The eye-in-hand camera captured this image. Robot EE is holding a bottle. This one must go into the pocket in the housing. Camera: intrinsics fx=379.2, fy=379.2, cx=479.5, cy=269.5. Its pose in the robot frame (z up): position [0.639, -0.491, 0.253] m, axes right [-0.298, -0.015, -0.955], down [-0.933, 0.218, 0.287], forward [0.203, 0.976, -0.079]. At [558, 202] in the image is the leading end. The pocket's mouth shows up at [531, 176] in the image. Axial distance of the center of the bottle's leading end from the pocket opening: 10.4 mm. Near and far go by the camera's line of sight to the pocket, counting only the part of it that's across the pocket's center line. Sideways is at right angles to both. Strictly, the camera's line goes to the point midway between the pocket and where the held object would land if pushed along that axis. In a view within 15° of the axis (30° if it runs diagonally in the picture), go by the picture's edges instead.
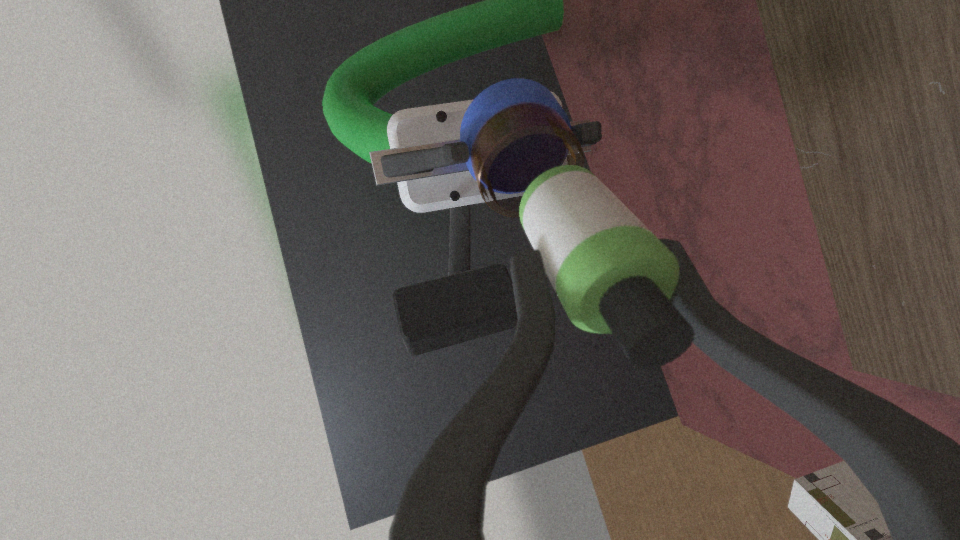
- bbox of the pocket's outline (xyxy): [487, 133, 576, 212]
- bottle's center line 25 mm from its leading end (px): [595, 254]
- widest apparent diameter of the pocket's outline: 94 px
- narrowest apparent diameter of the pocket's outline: 72 px
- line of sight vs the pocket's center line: 38 degrees
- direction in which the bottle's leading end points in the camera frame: [-0.17, -0.60, 0.78]
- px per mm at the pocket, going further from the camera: 2.8
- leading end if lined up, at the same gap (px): [542, 198]
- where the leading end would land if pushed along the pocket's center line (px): [546, 180]
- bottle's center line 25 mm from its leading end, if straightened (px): [592, 269]
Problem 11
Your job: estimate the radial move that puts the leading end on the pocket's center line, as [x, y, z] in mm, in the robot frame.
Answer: [1.6, -2.1, 4.4]
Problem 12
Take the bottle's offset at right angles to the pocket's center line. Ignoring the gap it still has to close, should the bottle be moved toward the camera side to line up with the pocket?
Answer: Yes
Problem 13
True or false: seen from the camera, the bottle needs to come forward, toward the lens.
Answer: True
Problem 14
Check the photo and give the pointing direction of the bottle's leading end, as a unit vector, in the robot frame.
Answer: [0.77, 0.63, -0.07]
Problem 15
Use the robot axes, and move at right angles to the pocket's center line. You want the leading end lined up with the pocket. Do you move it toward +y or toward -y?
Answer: -y
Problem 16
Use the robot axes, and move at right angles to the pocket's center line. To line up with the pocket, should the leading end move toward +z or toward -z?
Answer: +z
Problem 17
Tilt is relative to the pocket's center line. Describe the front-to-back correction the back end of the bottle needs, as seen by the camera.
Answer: Leaning away from the camera
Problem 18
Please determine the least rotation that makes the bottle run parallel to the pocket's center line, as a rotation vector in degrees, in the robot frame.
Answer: [-1, 0, -10]
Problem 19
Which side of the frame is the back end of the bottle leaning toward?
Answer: Right
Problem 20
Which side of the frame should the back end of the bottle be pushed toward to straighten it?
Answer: Left
